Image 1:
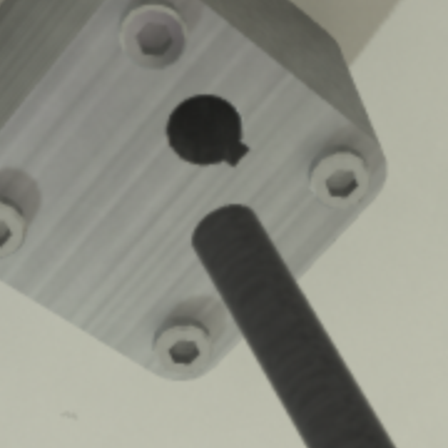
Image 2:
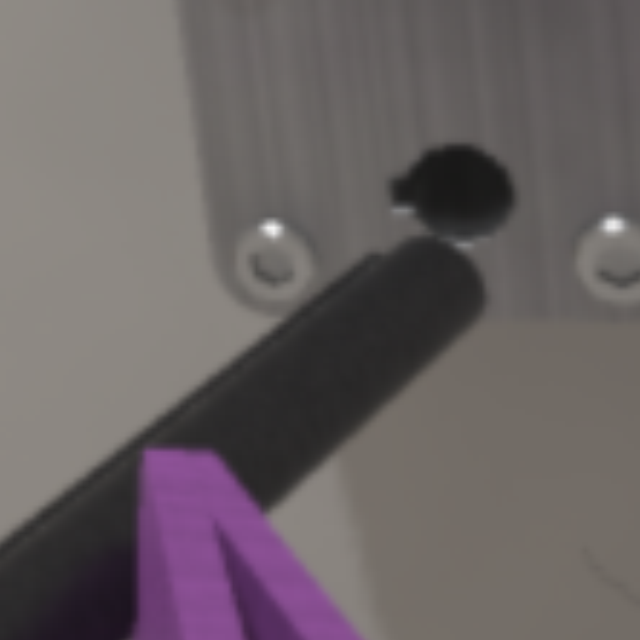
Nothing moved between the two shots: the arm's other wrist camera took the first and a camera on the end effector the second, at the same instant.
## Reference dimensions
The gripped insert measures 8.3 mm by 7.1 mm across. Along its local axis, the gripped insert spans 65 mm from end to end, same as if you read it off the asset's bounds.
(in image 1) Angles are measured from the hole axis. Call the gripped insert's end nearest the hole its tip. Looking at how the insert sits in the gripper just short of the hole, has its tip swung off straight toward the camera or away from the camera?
Its tip has swung 17° toward the camera.
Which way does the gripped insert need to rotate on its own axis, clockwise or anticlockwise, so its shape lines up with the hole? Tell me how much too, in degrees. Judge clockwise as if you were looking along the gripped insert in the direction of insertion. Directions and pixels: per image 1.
11° anticlockwise
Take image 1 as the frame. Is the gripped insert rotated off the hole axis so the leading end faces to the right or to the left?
left
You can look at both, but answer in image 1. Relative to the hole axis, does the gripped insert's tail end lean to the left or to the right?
right
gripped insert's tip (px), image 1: [225, 232]
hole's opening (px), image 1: [205, 131]
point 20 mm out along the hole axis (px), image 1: [232, 229]
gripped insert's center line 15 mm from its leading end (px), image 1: [288, 339]
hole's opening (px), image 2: [458, 193]
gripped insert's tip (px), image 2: [435, 284]
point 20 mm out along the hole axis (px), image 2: [436, 302]
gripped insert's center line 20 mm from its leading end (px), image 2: [286, 411]
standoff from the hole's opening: 19.2 mm
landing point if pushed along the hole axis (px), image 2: [457, 182]
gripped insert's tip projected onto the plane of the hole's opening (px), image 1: [199, 137]
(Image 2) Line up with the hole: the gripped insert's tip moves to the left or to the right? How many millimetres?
0.3 mm right
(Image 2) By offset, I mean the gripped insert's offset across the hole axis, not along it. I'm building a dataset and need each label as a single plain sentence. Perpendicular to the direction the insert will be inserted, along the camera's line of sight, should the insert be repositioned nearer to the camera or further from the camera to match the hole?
It should be repositioned further from the camera.
